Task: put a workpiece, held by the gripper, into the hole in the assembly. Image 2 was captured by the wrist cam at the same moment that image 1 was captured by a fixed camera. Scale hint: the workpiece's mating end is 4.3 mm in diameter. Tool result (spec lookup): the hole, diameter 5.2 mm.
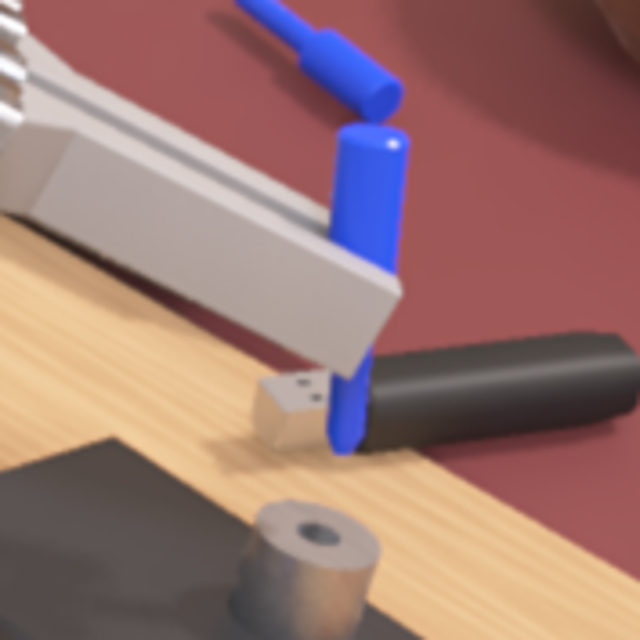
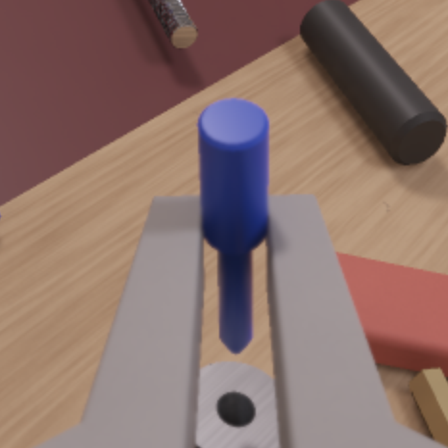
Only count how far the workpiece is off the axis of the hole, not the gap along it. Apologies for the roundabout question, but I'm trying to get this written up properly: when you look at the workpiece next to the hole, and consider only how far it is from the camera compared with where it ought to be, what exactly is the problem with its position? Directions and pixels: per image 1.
It's too far from the camera
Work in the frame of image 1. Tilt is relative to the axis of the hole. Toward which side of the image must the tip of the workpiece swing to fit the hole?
Left
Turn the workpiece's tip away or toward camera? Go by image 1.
away
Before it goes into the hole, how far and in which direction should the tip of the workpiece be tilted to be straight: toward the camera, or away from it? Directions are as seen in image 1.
6° away from the camera
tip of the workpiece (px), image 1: (341, 453)
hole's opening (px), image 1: (318, 534)
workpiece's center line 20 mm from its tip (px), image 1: (358, 283)
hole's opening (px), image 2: (235, 409)
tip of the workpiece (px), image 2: (236, 346)
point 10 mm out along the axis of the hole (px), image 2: (246, 347)
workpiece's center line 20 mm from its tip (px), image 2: (234, 234)
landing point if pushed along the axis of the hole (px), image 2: (226, 408)
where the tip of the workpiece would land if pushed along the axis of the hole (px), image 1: (317, 528)
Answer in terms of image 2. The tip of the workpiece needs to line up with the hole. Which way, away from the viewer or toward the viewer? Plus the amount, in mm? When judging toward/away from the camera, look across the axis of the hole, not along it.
away, 0.3 mm
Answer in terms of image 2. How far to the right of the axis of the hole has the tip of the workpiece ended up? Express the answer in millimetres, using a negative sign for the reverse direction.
-1.3
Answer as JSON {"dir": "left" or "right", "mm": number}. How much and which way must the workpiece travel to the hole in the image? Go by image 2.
{"dir": "right", "mm": 1.3}
